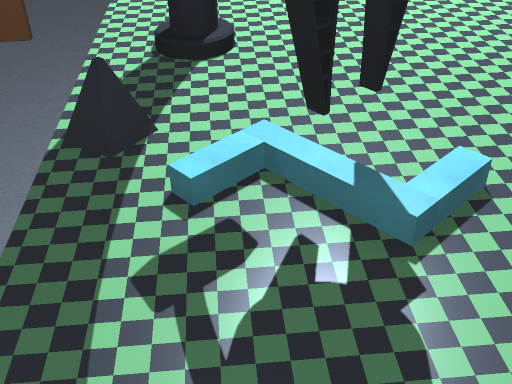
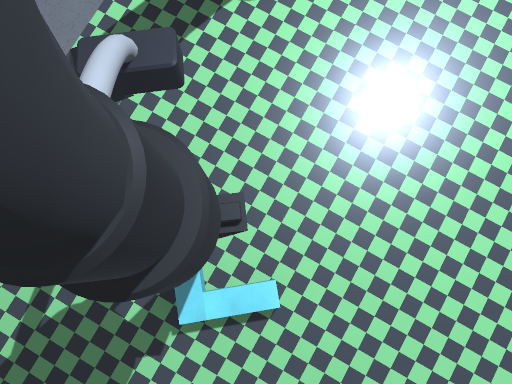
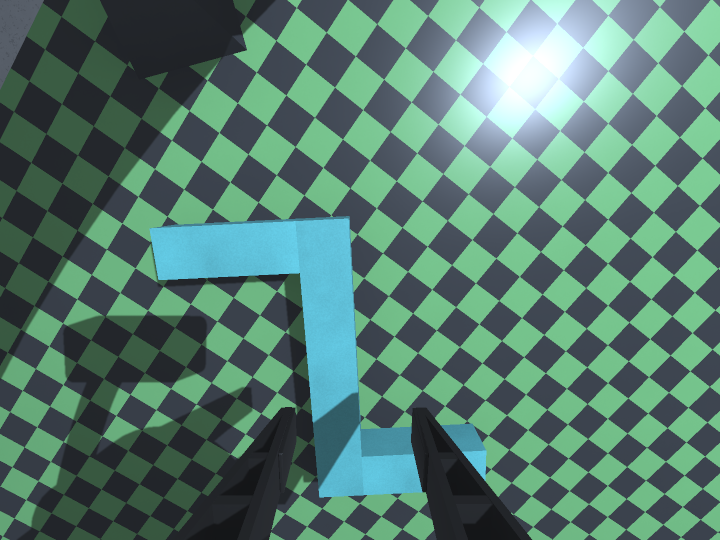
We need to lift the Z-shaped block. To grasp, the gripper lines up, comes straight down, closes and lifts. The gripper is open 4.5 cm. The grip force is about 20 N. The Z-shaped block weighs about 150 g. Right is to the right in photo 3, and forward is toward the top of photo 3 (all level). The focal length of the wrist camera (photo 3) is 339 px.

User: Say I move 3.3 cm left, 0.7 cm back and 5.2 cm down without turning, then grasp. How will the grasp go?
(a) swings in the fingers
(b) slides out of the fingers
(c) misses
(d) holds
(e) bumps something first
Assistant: e

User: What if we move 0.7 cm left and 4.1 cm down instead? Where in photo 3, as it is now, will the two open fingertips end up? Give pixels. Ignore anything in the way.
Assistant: [296, 372] and [385, 372]

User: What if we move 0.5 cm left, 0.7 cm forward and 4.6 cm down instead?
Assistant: [300, 354] and [387, 354]

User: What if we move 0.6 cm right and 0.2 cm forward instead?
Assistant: [311, 420] and [426, 420]
